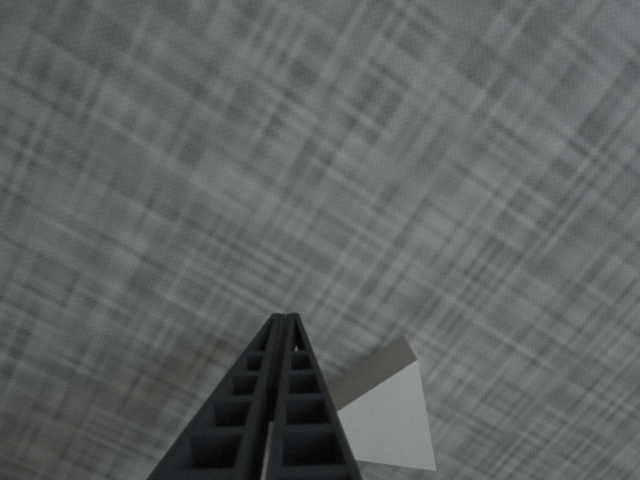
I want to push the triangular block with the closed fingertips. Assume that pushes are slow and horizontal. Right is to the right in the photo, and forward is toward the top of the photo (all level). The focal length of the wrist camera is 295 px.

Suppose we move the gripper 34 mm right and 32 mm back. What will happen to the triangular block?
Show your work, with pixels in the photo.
The push goes from [286, 326] to [375, 398].
In the photo, it goes mostly right.
The center of mass is at [373, 411]. Projected to the push's height, it's at [374, 416].
The push's line passes above the center of mass.
Pushing right, above the center of mass, turns it clockwise.
Answer: It slides, and turns clockwise by about 20° (seen from above).
